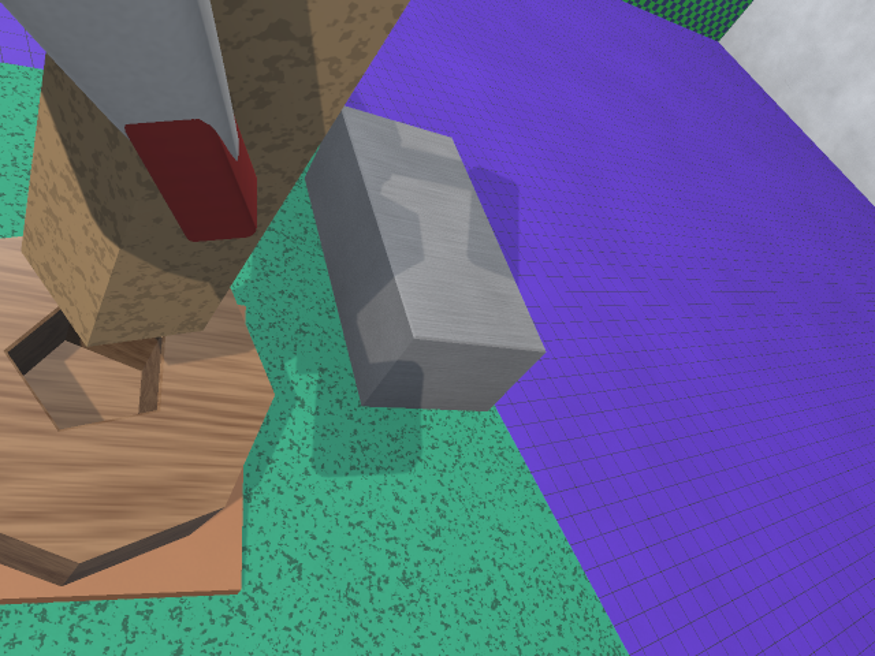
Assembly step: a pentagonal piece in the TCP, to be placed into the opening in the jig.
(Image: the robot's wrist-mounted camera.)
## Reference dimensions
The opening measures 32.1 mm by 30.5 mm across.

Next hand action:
It's lined up and straight, so slide it straight in.
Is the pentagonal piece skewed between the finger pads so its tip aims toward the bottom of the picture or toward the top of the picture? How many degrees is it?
0°
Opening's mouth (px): [95, 361]
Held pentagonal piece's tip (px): [128, 270]
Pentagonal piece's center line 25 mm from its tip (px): [158, 189]
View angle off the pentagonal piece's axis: 31°
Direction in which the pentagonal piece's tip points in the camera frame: [-0.51, 0.40, 0.76]
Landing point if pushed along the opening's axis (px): [94, 361]
